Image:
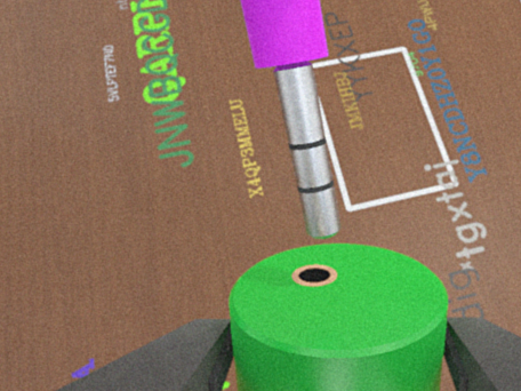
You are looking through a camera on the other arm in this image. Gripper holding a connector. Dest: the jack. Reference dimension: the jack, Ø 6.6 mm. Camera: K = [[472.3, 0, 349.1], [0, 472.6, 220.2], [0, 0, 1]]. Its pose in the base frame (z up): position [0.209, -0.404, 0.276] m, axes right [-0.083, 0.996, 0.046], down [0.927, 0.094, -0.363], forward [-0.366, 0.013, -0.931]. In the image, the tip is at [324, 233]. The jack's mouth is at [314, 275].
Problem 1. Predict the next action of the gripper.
Swing the connector's tail end 9° right, pivoting on its tip. Move the connector 2.1 mm left and 6.2 mm away from the camera. Then push it straight in.

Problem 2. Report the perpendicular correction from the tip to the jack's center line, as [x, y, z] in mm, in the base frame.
[-3.9, -2.6, -4.6]

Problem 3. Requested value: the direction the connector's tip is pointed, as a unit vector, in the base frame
[0.70, 0.24, -0.67]

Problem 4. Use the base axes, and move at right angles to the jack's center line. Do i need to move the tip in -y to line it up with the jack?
yes

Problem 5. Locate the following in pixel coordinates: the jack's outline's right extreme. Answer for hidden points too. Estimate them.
[330, 274]

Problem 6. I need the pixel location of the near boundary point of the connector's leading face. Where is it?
[325, 238]

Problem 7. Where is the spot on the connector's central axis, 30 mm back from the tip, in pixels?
[291, 61]

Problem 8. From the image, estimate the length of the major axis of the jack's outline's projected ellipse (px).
32 px

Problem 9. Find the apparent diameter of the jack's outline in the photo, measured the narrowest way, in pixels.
15 px

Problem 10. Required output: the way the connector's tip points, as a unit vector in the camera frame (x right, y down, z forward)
[0.15, 0.92, 0.37]

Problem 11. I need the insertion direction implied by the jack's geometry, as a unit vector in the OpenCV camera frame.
[-0.01, 0.93, 0.37]

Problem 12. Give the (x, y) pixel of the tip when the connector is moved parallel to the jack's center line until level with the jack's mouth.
[325, 290]

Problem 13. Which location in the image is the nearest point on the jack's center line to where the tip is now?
[313, 221]
